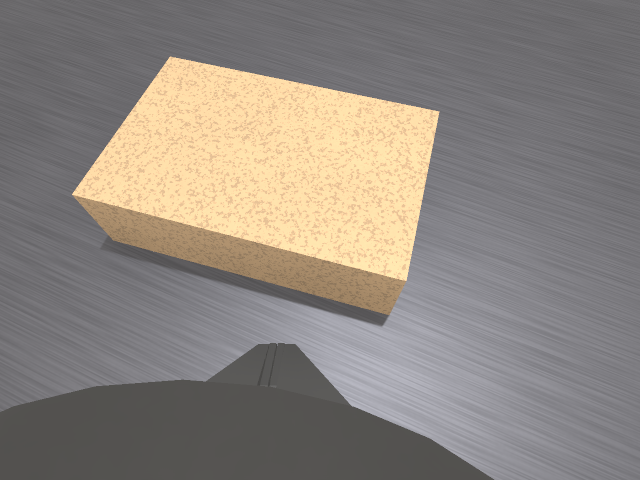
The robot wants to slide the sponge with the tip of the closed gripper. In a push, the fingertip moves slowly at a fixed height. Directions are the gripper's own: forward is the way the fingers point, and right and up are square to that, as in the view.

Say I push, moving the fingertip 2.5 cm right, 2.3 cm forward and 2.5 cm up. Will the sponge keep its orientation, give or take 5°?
No.
